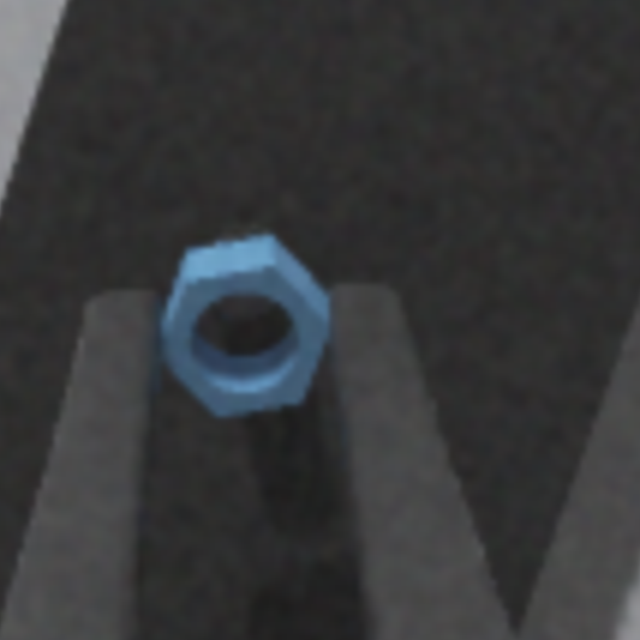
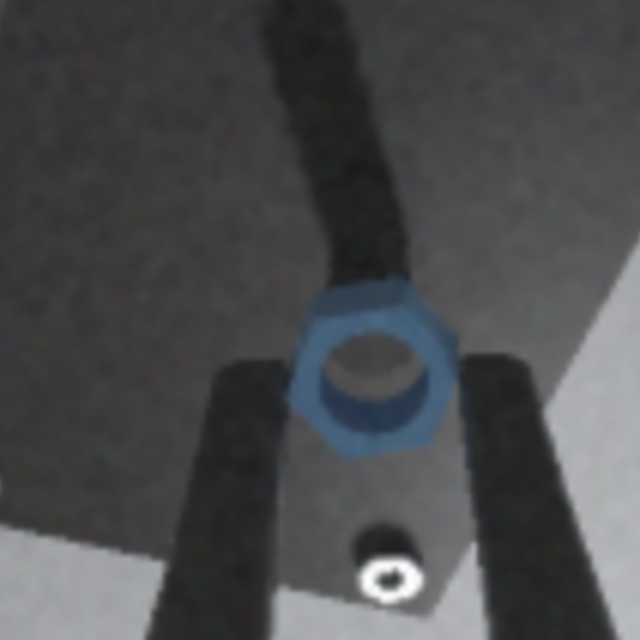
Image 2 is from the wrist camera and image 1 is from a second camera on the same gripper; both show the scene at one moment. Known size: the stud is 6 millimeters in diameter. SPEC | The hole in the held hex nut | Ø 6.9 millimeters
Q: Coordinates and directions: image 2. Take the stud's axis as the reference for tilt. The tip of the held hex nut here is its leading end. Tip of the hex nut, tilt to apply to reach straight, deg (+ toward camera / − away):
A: 18°
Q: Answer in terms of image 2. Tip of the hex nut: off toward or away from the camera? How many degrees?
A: Away, 18°
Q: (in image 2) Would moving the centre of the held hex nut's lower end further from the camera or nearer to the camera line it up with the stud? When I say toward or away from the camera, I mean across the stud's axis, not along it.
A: Further
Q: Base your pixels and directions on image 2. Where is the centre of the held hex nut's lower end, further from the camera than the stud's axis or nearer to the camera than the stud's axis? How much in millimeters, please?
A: 1.8 mm nearer
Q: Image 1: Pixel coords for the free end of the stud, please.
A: x=243, y=277
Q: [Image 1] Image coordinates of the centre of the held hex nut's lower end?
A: x=243, y=308
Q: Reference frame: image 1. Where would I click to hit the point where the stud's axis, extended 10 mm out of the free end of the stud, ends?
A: x=243, y=293
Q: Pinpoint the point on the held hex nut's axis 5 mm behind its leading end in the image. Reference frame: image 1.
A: x=244, y=342
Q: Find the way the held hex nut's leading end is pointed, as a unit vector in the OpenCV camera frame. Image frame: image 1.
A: [-0.01, -0.40, 0.92]
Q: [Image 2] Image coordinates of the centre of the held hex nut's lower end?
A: x=372, y=350
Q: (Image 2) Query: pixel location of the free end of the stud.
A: x=372, y=346
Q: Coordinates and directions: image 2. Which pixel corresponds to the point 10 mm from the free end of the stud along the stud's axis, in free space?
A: x=375, y=453
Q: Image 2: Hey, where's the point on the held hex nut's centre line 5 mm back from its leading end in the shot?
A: x=373, y=383
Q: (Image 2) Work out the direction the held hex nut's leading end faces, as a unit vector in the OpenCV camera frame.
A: [-0.01, -0.40, 0.92]
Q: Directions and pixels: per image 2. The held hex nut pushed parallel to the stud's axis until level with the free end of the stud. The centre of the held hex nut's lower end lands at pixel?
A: x=372, y=325
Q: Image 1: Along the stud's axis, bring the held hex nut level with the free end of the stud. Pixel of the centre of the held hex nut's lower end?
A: x=243, y=304
